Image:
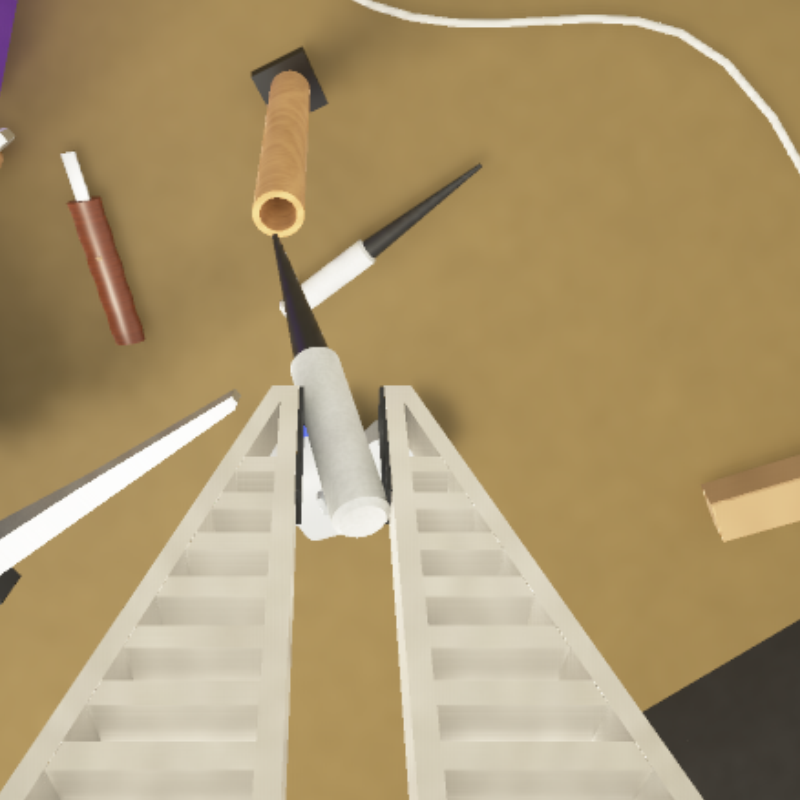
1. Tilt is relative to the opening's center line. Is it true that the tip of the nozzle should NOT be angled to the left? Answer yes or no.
yes
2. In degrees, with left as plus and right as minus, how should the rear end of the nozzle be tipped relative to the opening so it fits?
+12°
